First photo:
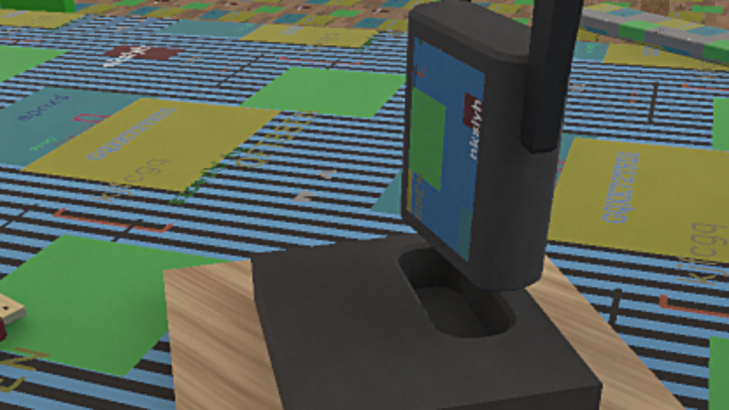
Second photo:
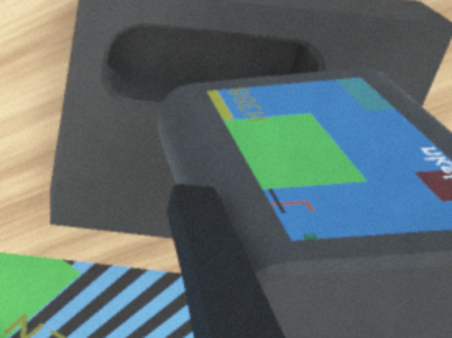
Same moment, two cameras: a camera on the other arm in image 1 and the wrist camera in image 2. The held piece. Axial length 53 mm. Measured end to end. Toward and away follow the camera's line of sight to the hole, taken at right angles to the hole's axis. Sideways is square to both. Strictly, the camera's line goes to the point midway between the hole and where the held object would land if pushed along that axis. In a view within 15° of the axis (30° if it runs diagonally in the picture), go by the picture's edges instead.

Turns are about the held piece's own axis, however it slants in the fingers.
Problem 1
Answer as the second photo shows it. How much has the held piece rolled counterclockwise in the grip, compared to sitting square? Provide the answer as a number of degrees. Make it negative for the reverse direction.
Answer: 12
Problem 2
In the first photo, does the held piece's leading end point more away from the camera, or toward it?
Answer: away
